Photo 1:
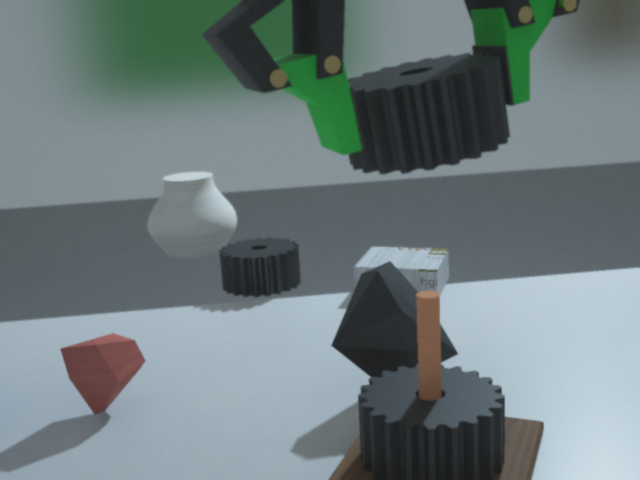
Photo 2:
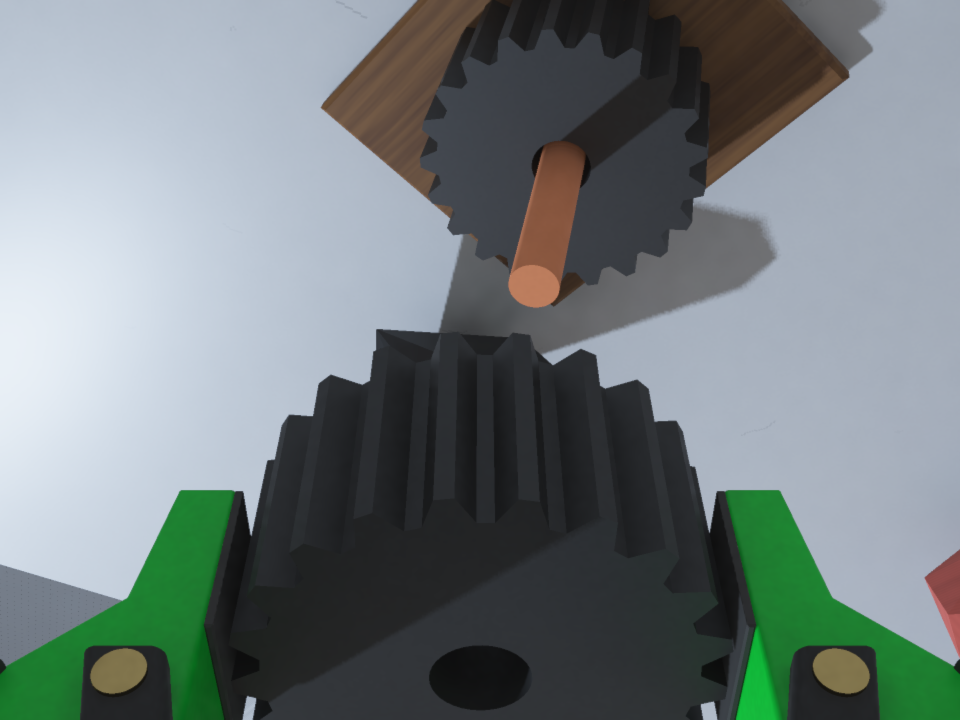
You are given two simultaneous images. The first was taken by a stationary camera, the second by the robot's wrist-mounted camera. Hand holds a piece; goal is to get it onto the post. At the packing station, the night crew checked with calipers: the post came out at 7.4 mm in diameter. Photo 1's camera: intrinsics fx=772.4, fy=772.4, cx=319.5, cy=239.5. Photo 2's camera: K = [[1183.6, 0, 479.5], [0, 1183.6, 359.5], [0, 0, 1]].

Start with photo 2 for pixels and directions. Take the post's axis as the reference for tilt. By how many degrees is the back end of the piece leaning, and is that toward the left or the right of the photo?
9°, toward the right.
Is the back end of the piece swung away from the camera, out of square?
No
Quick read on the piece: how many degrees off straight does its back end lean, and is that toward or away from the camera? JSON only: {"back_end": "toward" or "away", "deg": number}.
{"back_end": "toward", "deg": 3}
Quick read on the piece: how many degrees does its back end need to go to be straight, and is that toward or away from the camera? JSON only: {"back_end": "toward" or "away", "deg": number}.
{"back_end": "away", "deg": 3}
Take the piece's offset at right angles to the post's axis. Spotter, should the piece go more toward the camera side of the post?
No
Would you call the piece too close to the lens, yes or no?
Yes
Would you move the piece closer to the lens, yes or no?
No
